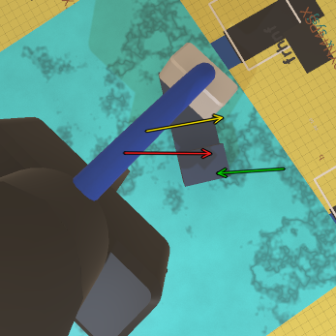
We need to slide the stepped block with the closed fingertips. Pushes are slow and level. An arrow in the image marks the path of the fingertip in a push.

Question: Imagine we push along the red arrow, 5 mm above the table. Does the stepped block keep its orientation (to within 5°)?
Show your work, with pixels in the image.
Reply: The push goes from (124, 153) to (210, 153).
In the image, it goes mostly right.
The center of mass is at (195, 135).
The push's line passes below the center of mass.
Pushing right, below the center of mass, turns it counterclockwise.
Answer: No
